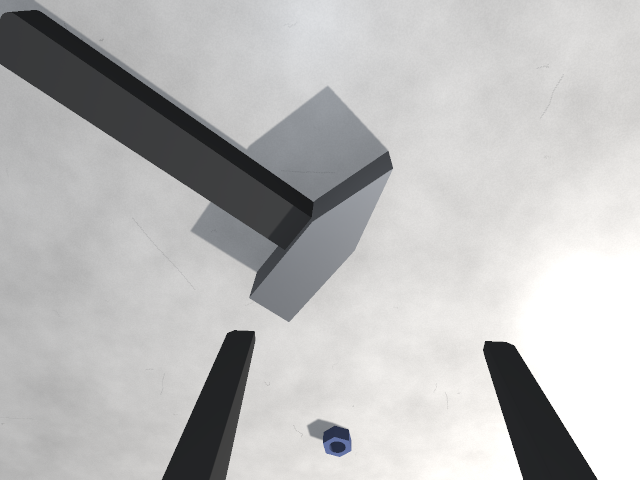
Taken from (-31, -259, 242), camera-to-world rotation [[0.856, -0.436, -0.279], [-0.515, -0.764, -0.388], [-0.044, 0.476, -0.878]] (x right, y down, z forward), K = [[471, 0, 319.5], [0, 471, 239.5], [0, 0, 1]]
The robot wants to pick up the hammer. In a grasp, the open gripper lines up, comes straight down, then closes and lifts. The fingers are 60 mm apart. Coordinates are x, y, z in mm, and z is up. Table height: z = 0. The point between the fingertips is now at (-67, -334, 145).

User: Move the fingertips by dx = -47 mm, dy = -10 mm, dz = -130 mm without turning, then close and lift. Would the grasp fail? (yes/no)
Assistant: yes

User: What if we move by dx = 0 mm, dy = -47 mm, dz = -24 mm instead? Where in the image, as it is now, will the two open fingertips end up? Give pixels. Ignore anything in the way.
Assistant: (343, 383) and (517, 391)

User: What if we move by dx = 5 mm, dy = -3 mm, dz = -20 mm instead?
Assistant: (284, 294) and (485, 302)

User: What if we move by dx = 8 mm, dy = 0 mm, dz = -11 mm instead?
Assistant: (286, 299) and (502, 307)

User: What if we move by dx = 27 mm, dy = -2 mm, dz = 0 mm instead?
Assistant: (346, 299) and (590, 309)
